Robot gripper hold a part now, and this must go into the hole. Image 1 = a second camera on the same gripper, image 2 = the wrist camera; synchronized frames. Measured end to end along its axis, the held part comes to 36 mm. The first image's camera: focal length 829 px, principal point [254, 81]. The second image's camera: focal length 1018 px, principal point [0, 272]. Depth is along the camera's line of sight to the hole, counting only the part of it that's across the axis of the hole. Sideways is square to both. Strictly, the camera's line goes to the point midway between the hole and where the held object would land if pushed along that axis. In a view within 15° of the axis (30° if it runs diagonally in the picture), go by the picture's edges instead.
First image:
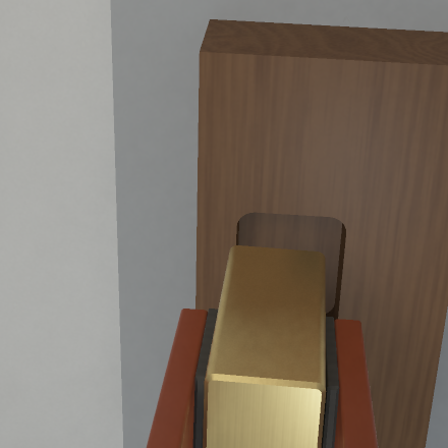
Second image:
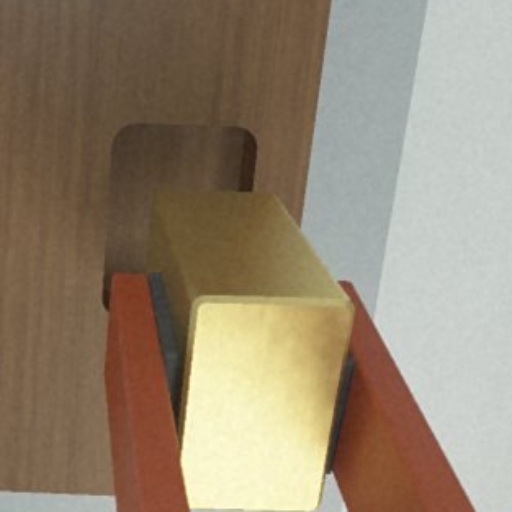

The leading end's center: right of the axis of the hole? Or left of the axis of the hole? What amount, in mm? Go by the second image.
Right, 0.9 mm

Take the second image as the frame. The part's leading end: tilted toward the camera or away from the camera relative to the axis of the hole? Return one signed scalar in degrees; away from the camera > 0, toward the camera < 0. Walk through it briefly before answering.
Leading end at [205, 280]
30 mm back along its center line: [248, 383]
If it were straight, that would be at [242, 374]
The difference has a component of 10.7 px away from the camera
At about 7.53 px/mm, that's 10.7 / 7.53 = 1.4 mm
Its back end leans asin(1.4 / 30) = 3° that way, so its leading end points toward the camera
Answer: -3

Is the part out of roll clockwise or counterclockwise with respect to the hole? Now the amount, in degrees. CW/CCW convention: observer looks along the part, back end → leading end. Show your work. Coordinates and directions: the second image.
Across its leading end, its midline runs from [148, 279] to [262, 282]
Matched to the hole, that would run from [148, 279] to [262, 282]
So it's rolled about 0°
Answer: 0 degrees

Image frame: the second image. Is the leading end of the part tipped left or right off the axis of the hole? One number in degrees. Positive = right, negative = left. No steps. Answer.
0

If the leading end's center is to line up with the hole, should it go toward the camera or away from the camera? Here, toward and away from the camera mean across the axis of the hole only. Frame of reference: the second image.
Toward

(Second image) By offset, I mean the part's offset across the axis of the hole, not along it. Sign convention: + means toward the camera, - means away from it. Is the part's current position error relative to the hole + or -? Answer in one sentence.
The error is -.
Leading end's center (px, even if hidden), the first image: [273, 309]
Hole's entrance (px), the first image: [288, 281]
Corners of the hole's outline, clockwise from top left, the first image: [237, 211], [347, 218], [335, 346], [232, 340]
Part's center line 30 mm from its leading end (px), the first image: [263, 425]
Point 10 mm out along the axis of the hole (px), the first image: [287, 312]
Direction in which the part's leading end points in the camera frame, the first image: [0.08, -0.35, 0.93]
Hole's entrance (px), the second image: [177, 226]
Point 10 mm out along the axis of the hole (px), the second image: [185, 247]
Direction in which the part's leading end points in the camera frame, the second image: [0.02, -0.40, 0.92]
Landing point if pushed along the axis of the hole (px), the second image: [192, 248]
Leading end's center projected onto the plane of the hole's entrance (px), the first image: [276, 266]

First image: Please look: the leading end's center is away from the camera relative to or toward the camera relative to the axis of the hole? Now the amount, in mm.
Toward, 3.6 mm

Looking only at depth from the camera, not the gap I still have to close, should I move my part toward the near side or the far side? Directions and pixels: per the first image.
Toward the far side.
